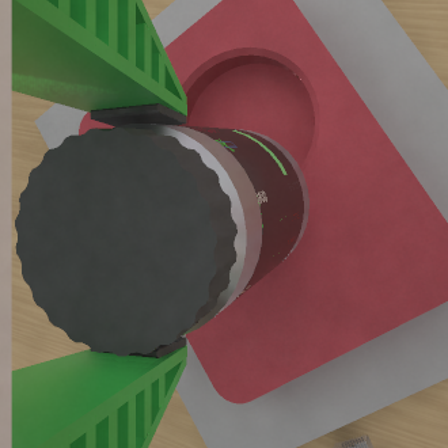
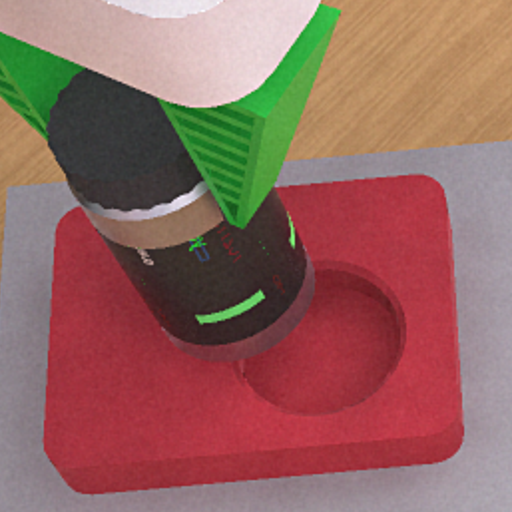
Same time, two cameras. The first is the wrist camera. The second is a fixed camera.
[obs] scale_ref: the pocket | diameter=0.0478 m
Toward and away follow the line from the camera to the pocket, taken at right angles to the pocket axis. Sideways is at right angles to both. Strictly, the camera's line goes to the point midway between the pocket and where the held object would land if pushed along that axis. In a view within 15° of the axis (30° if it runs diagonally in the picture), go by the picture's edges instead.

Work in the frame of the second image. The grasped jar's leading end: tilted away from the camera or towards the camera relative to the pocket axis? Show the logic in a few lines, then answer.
Leading end at [239, 297]
50 mm back along its center line: [177, 191]
If it were straight, that would be at [199, 199]
The difference has a component of 16.1 px away from the camera
At about 3.08 px/mm, that's 16.1 / 3.08 = 5.2 mm
Its tail end leans asin(5.2 / 50) = 6° that way, so its leading end points towards the camera
So: towards
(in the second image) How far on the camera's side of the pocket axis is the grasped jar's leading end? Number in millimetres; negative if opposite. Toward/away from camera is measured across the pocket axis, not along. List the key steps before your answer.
The second image: leading end at [239, 297], pocket at [317, 336]
The first image: leading end at [236, 203], pocket at [239, 126]
Let g be the gap along the axis, d the offset away from the second image's camera, and s the offset to the right in the second image
s ≈ -16.9 mm
In the second image it looks 17.8 mm out along the axis: 0.52 g + 0.85 d + 0.03 s = 17.8
In the first image it looks 21.5 mm across the axis (down is positive): 0.99 d - 0.17 s = 21.5
Solving: g = 4.5 mm, d = 18.8 mm
So: -18.8
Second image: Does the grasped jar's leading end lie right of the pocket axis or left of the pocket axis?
left
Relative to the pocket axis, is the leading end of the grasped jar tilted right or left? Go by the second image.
right
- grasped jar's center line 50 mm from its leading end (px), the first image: [175, 223]
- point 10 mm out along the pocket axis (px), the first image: [230, 121]
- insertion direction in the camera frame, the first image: [0.42, 0.00, 0.91]
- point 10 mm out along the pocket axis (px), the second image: [311, 318]
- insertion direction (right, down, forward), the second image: [0.05, 0.44, 0.90]
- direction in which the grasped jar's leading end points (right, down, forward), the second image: [0.17, 0.49, 0.86]
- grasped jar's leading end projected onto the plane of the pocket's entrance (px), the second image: [242, 304]
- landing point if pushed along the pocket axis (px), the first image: [240, 204]
